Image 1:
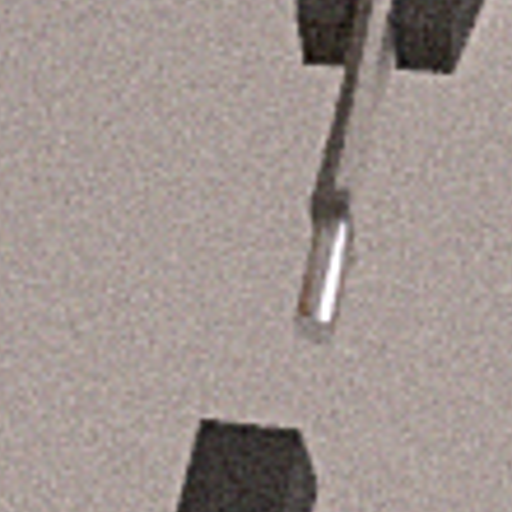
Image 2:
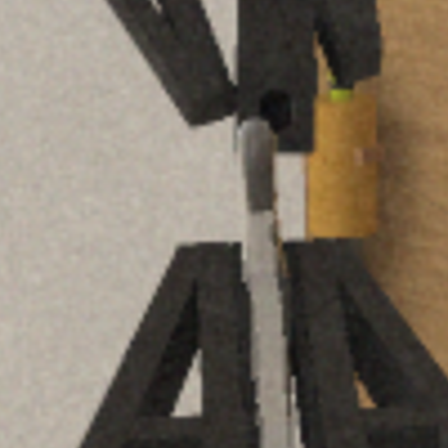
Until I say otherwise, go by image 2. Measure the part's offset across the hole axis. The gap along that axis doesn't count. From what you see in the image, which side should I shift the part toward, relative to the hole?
The right
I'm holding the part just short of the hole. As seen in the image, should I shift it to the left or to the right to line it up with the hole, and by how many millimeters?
To the right, 2.1 mm
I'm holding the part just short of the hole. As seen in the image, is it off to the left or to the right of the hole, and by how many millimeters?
To the left, 2.1 mm
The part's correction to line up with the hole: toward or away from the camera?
Away
